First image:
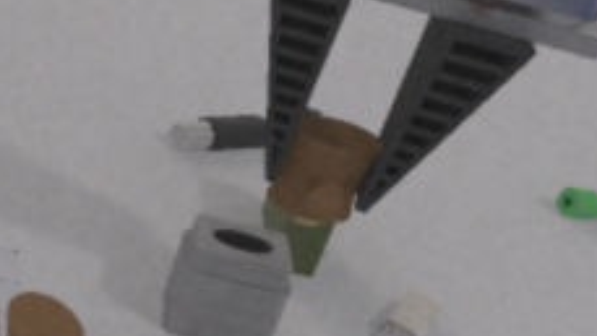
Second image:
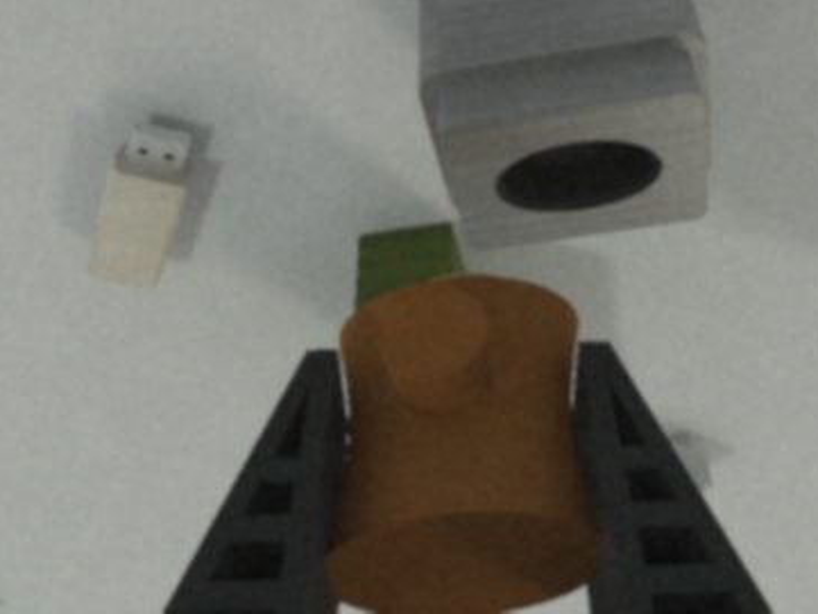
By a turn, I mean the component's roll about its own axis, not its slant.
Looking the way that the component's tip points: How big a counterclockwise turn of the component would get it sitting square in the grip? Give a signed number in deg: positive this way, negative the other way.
-10

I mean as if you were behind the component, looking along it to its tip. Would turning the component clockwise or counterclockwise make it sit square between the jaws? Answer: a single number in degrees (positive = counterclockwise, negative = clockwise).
-10

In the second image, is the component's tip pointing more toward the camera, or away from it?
Away

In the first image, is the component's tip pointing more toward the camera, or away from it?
Away

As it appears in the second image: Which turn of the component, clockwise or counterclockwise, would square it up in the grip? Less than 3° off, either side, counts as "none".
Clockwise
